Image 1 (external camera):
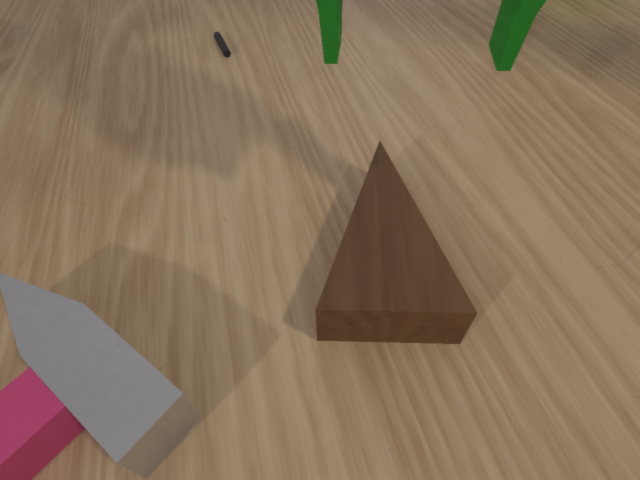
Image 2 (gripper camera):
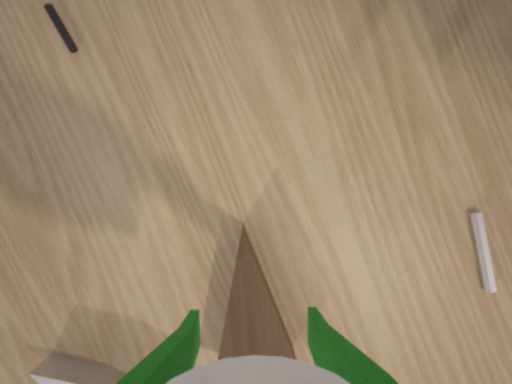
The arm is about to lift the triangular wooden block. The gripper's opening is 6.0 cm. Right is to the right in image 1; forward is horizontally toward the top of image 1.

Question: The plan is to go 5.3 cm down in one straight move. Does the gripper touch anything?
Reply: No
